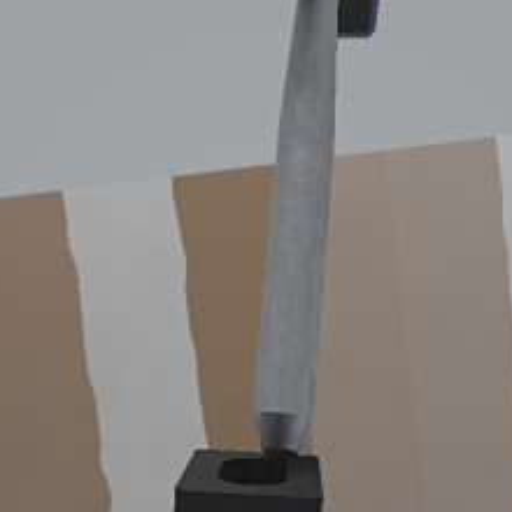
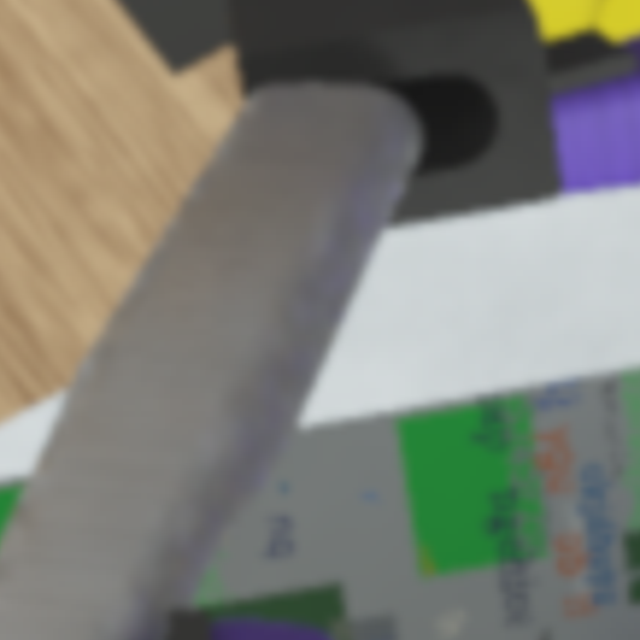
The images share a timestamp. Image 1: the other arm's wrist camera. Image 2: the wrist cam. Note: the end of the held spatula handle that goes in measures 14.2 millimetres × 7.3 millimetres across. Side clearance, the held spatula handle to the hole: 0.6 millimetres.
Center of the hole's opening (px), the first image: (253, 471)
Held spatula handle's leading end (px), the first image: (280, 452)
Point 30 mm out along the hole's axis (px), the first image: (266, 227)
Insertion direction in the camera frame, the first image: [-0.06, 0.99, 0.08]
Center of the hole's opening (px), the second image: (402, 129)
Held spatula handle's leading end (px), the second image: (339, 110)
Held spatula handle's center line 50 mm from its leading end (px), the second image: (159, 449)
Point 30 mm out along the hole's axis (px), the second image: (464, 308)
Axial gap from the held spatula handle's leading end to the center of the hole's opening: 1.5 mm
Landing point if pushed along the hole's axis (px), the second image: (337, 102)
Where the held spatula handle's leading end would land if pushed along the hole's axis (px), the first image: (279, 464)

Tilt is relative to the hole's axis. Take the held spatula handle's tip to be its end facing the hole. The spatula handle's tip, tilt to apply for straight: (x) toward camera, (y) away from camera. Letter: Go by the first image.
y

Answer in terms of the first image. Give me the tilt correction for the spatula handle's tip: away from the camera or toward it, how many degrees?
Away from the camera, 19°

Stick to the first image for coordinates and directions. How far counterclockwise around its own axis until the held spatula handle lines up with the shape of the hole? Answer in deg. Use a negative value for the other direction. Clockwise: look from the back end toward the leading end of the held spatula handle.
+6

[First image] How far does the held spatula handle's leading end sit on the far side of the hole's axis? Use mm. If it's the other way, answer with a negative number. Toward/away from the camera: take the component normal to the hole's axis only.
+4.6

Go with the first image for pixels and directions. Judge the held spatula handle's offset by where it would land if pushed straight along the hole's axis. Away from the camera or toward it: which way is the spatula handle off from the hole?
away

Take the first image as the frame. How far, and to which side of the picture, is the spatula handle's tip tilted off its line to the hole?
2° to the left

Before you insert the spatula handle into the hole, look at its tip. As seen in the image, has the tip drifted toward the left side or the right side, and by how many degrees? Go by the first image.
The left side, 2 degrees

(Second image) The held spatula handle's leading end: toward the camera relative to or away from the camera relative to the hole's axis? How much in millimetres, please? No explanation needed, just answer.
Toward, 3.8 mm

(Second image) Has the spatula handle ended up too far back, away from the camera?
No
